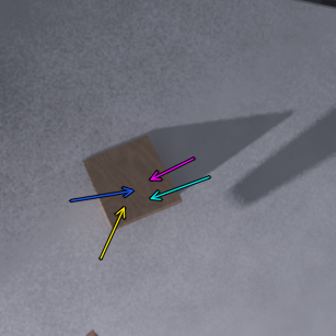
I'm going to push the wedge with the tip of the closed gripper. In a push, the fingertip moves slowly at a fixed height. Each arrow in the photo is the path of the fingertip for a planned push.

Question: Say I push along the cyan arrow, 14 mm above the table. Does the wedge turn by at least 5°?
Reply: Yes
